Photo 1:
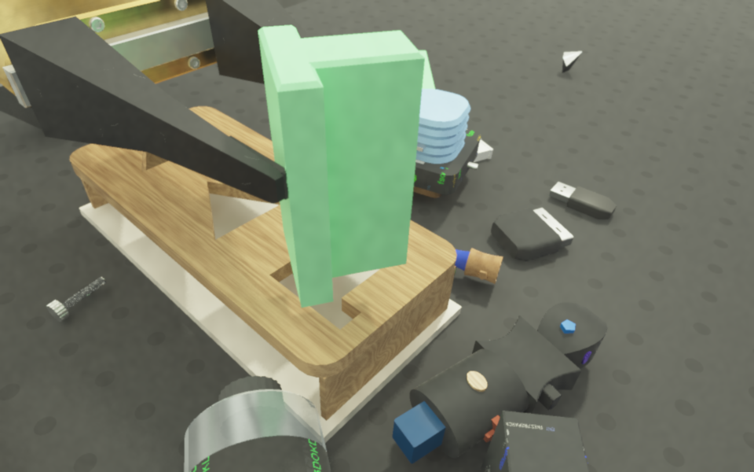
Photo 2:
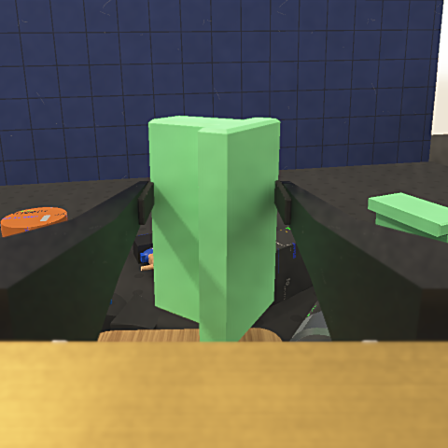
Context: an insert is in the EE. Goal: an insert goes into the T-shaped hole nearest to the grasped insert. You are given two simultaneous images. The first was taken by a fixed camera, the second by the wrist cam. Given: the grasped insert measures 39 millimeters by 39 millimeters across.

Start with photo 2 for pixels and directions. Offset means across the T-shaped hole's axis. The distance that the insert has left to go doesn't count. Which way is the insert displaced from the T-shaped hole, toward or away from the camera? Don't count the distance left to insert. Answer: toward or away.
away
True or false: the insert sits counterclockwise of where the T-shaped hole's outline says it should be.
False.
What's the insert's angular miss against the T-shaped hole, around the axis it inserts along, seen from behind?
32 degrees clockwise
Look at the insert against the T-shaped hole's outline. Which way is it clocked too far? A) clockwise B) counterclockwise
A
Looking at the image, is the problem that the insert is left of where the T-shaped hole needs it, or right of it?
It's right of it.
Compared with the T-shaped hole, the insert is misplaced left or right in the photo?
Right
